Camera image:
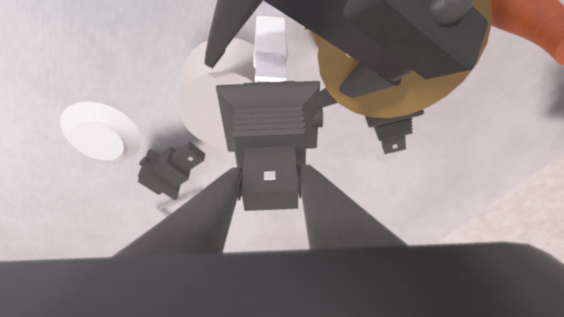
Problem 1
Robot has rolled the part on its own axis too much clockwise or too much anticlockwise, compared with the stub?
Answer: anticlockwise
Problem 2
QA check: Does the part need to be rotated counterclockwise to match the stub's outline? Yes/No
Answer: No
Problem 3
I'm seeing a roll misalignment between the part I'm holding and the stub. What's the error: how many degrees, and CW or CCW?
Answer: 7° CCW
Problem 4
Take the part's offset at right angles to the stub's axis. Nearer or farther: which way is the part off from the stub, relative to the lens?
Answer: Nearer
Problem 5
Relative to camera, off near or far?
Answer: Near
